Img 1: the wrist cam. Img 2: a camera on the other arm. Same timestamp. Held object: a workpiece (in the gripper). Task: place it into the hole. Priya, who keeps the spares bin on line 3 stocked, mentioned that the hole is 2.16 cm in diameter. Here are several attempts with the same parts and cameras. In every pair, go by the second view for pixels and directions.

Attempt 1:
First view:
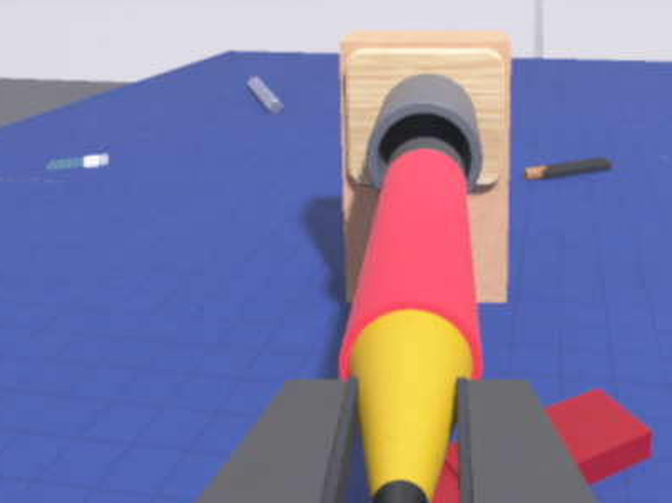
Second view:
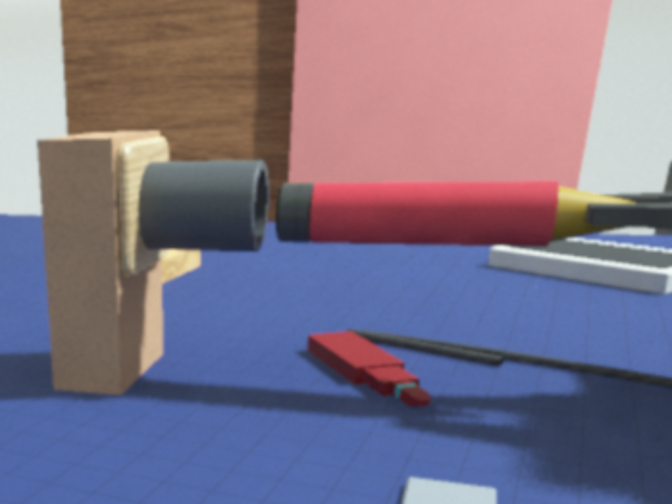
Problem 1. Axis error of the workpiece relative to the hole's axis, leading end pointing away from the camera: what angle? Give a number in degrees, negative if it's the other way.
0
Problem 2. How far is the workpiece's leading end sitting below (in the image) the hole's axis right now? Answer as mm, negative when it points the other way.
2
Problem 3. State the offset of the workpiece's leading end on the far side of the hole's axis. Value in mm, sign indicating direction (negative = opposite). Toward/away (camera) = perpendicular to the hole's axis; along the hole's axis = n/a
1

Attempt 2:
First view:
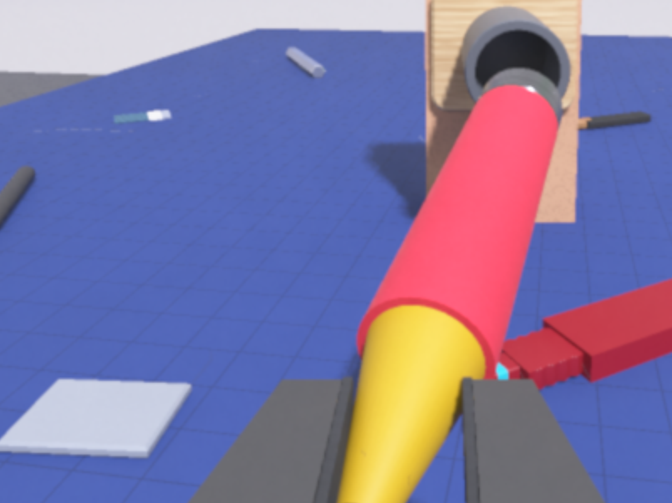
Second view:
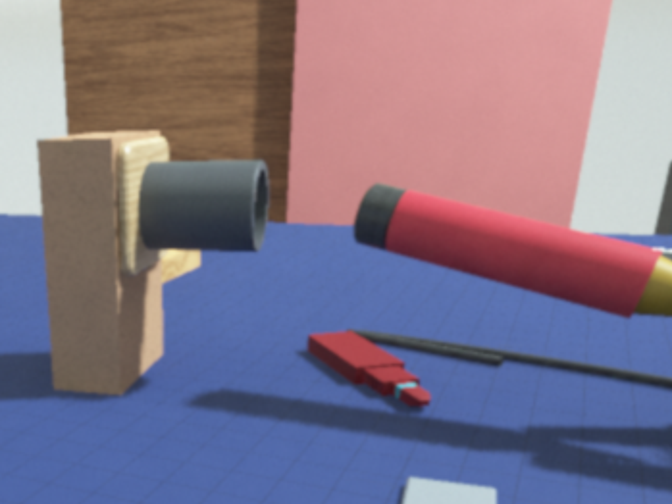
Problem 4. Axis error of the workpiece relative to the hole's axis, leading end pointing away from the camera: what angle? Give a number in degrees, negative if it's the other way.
14
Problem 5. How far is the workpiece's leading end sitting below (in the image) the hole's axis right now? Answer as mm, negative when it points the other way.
1
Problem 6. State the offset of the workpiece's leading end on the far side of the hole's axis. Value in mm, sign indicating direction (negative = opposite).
-2

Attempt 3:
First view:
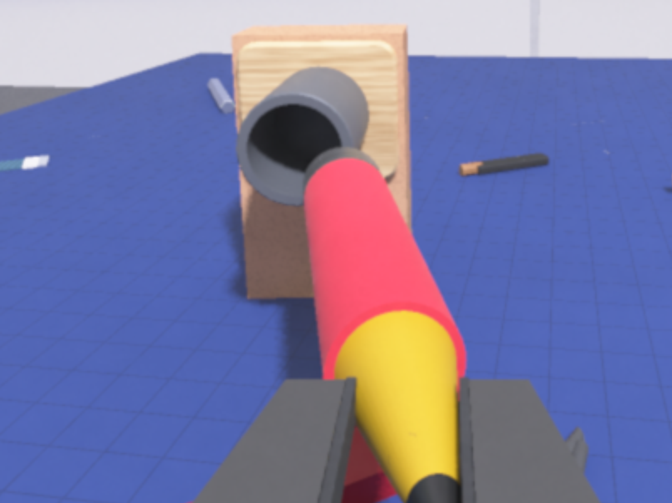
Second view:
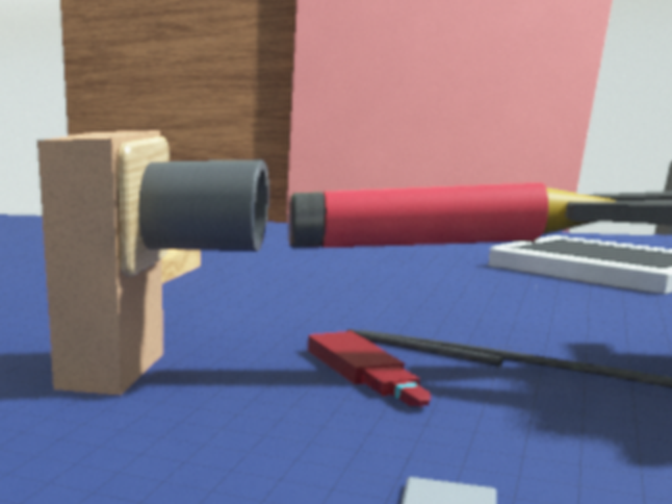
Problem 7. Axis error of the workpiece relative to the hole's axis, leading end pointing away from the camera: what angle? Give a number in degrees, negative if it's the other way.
-13
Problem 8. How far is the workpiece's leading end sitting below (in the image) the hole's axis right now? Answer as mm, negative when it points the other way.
4
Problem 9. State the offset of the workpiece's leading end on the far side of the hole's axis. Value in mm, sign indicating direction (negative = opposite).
12

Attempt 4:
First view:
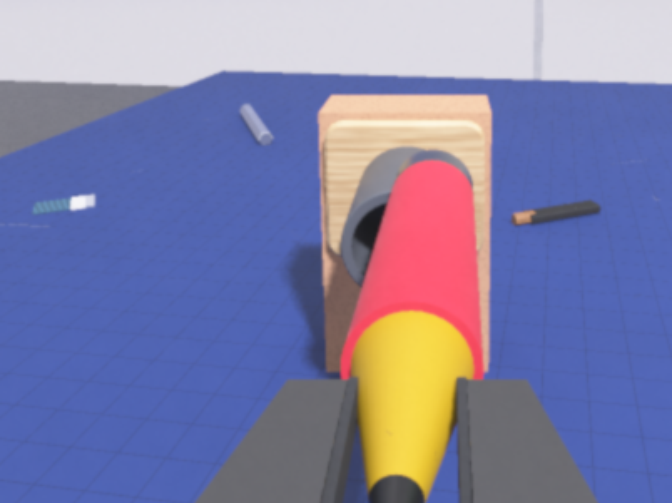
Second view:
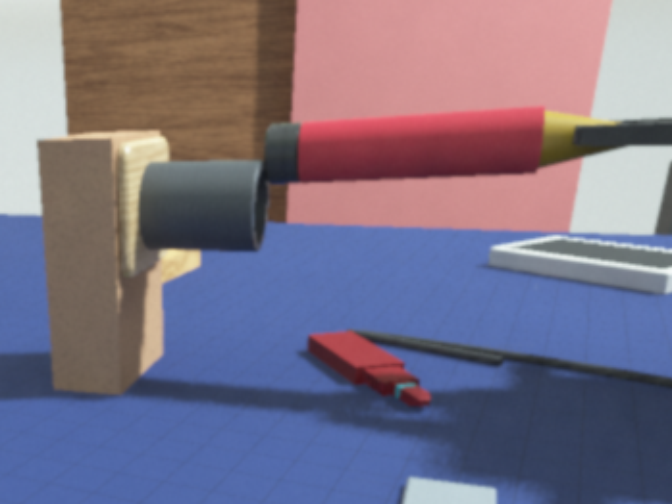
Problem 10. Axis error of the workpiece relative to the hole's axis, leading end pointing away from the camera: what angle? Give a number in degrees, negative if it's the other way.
1
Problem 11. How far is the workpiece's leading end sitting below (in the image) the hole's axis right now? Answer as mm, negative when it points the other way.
-15
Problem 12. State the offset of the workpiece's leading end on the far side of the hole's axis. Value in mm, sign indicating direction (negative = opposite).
6

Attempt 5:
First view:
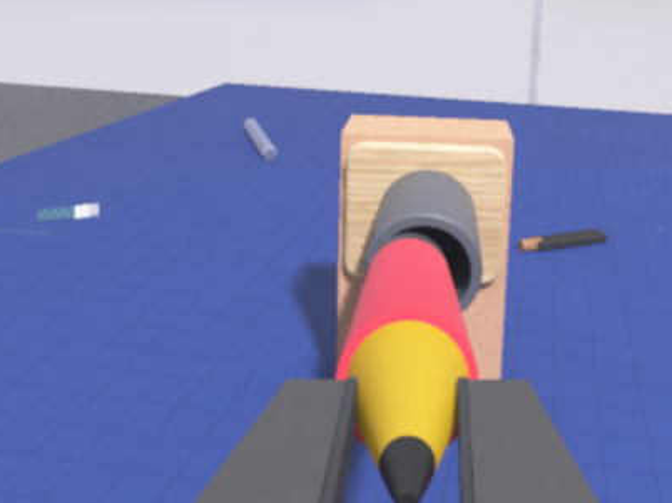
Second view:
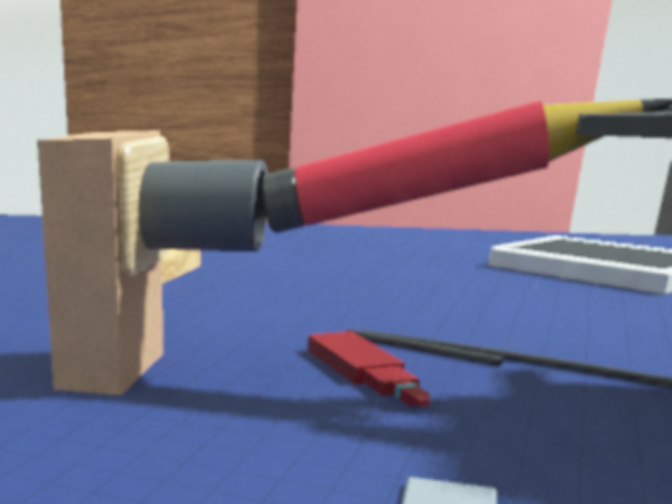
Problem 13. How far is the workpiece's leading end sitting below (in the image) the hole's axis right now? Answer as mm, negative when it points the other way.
0
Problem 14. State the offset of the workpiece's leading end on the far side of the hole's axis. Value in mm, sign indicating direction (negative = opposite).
-3
